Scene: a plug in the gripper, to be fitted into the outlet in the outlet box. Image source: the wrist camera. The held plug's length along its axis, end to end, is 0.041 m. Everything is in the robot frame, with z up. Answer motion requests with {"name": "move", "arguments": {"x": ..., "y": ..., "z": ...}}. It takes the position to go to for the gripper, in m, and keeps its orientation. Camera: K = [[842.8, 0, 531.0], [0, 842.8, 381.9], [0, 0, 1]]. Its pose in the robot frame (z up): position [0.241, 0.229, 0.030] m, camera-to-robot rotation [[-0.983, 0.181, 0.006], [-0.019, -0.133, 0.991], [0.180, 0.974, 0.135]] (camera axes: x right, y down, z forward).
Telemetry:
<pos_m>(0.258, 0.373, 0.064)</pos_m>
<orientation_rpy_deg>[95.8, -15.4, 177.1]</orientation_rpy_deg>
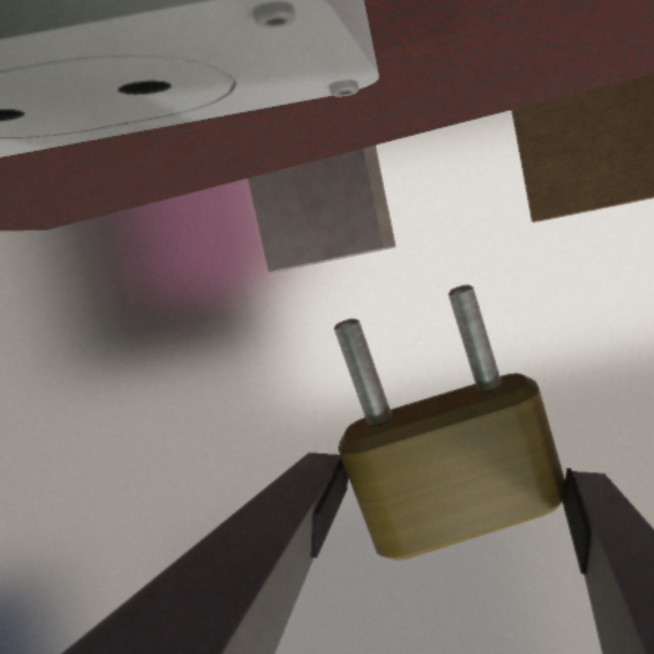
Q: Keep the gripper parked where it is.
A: {"name": "move", "arguments": {"x": 0.258, "y": 0.373, "z": 0.064}}
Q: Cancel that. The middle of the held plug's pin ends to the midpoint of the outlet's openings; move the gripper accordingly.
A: {"name": "move", "arguments": {"x": 0.290, "y": 0.348, "z": 0.031}}
